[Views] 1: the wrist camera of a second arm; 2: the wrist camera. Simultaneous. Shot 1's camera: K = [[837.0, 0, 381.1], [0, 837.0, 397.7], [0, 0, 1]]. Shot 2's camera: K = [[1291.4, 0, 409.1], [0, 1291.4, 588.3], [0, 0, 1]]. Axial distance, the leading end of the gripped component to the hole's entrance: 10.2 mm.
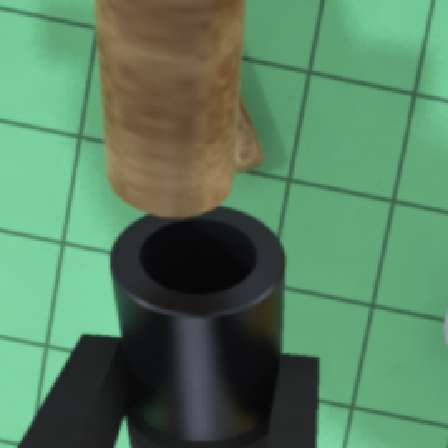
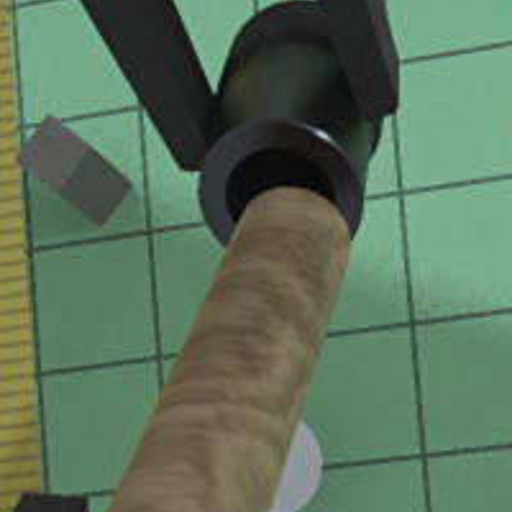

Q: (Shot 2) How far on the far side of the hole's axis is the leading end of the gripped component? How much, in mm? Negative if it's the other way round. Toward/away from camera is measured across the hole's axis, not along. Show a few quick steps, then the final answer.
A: Shot 2: tip at (297, 234), hole at (280, 200)
Shot 1: tip at (171, 187), hole at (199, 255)
Let g be the gap along the axis, d the offset away from shot 2's camera, and s the offset to the right in shot 2
s ≈ 3.3 mm
In shot 2 it looks 3.9 mm out along the axis: 0.47 g + 0.88 d - 0.02 s = 3.9
In shot 1 it looks 8.8 mm out along the axis: 0.77 g + 0.47 d + 0.44 s = 8.8
Solving: g = 10.1 mm, d = -0.9 mm
=> -0.9
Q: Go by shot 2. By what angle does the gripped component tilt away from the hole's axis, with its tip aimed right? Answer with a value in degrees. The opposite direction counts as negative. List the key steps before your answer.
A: Tip at (297, 234)
50 mm back along its center line: (215, 448)
If it were straight, that would be at (254, 456)
The difference has a component of 40.5 px left
At about 9.01 px/mm, that's 40.5 / 9.01 = 4.5 mm
Its rear end leans asin(4.5 / 50) = 5° that way, so its tip points right
=> 5
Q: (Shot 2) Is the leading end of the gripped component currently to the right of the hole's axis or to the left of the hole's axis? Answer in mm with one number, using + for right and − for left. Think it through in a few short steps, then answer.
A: Tip at (297, 234), hole at (280, 200)
Gap along the axis ≈ 10.2 mm
Pushed straight in, it lands at (304, 200)
Its miss has a component of 23.0 px right
Scale that way ≈ 6.93 px/mm
Offset = 23.0 / 6.93 = 3.3 mm
=> 3.3
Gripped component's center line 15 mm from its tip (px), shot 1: (170, 85)
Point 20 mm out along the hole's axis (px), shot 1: (191, 128)
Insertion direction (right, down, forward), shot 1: [-0.12, 0.65, 0.75]
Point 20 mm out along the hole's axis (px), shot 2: (264, 271)
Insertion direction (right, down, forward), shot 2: [0.03, -0.69, 0.72]
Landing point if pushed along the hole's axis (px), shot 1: (176, 248)
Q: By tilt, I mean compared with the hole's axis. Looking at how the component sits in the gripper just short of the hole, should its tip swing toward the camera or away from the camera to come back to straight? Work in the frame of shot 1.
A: Its tip should swing 3° toward the camera.
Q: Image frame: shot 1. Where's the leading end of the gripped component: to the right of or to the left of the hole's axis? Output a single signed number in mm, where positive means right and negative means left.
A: -3.1
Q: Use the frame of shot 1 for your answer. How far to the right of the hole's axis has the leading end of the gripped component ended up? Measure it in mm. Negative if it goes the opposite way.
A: -3.1
